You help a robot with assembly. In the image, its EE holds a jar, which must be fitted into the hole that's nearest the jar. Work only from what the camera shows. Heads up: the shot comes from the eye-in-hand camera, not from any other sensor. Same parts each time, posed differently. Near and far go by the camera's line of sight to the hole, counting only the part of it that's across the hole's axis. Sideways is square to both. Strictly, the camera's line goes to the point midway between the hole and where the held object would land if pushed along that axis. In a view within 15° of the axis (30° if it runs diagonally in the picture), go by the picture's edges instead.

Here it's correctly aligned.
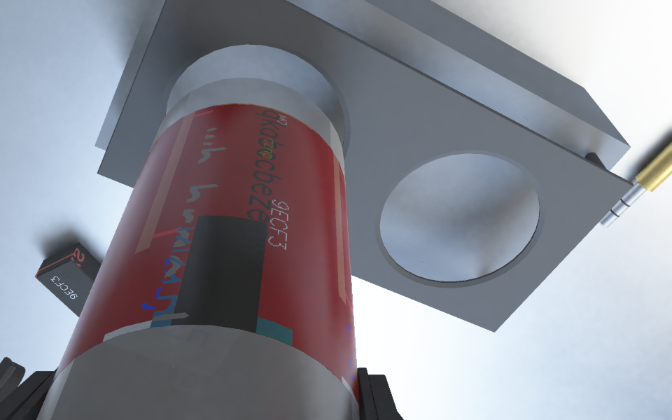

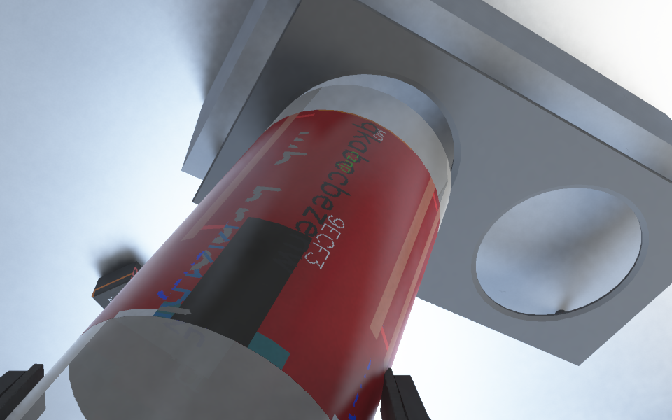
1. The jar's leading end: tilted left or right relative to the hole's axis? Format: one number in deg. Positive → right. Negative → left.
19.8

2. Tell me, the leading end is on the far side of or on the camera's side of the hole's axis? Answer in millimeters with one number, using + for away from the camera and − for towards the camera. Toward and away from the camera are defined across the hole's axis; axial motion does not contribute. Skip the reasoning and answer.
-3.7

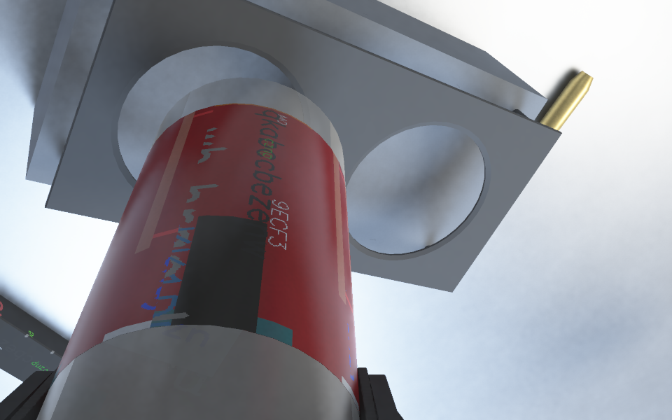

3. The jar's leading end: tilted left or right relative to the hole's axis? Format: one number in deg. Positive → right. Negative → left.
15.7

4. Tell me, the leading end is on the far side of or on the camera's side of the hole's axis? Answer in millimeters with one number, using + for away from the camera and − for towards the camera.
3.9

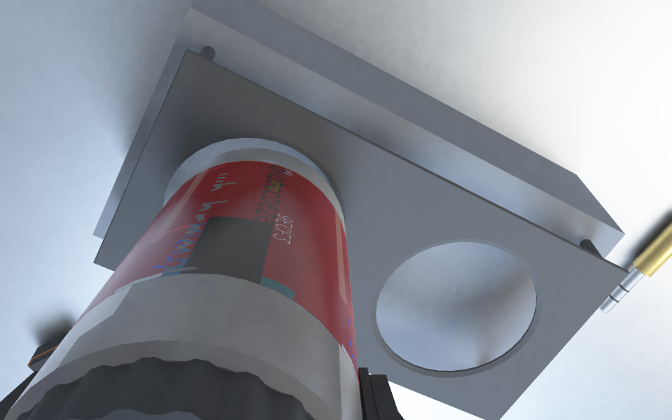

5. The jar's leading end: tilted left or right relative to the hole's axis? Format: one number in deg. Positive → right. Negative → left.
2.3

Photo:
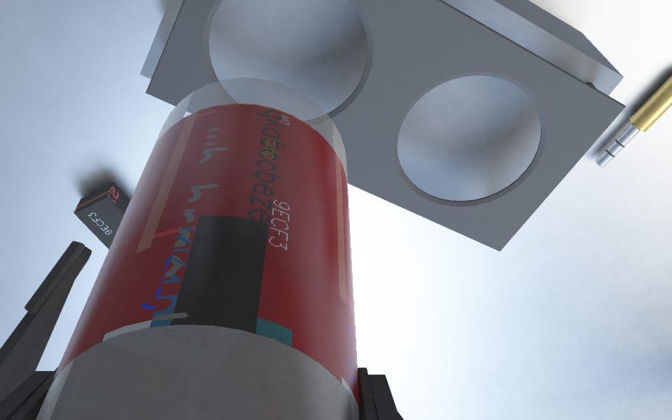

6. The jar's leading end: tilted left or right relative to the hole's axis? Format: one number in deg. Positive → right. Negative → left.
0.5

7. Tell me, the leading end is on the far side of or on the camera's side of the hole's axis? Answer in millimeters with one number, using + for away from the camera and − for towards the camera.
13.2

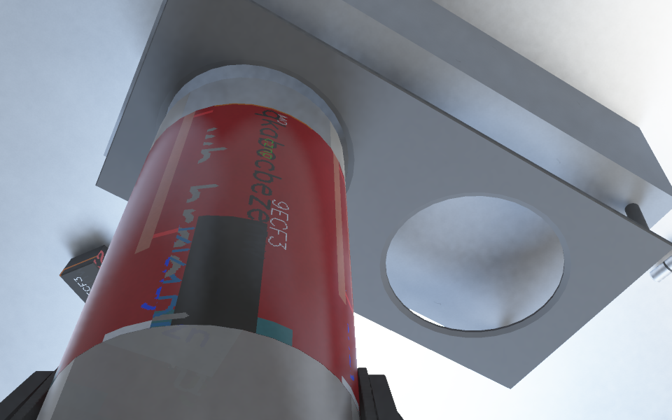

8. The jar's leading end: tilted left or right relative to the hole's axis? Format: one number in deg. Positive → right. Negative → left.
-7.9

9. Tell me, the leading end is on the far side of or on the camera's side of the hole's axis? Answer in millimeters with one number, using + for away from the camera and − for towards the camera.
-0.3
